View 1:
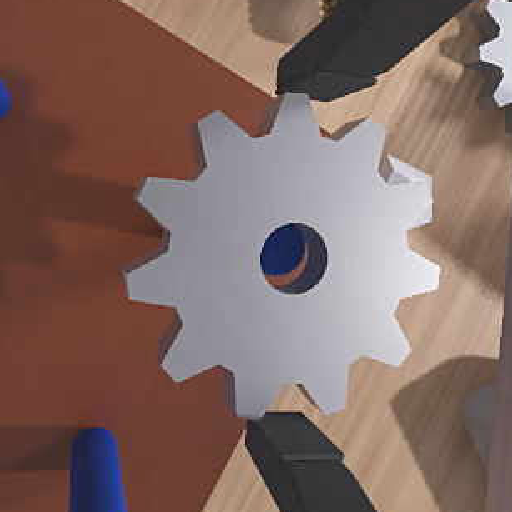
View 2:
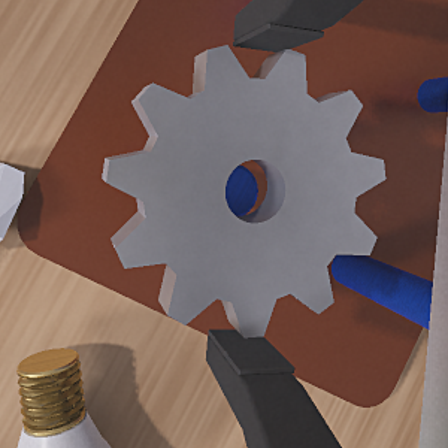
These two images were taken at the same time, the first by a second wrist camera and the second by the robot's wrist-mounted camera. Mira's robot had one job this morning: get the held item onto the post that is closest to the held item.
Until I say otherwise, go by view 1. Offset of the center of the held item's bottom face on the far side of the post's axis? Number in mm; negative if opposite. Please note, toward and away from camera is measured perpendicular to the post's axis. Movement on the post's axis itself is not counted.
-0.4
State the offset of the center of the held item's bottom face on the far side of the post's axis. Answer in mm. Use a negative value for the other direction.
-0.4
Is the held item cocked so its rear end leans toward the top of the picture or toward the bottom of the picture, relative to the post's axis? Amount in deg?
0°
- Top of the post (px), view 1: x=278, y=245
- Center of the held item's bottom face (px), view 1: x=277, y=253
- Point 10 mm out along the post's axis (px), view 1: x=295, y=250
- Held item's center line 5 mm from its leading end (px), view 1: x=285, y=256
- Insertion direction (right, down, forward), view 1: [-0.28, -0.03, 0.96]
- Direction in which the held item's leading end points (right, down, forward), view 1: [-0.28, -0.03, 0.96]
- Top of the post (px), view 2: x=232, y=191
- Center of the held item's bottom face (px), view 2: x=239, y=186
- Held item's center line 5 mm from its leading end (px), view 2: x=247, y=188
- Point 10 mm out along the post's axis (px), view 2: x=248, y=196
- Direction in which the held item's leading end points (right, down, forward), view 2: [-0.28, -0.03, 0.96]
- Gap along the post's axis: 2.0 mm
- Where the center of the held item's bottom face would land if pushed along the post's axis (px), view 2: x=236, y=185
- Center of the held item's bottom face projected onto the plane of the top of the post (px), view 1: x=273, y=252
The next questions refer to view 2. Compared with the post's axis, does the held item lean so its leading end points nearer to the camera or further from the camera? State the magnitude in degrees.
0°
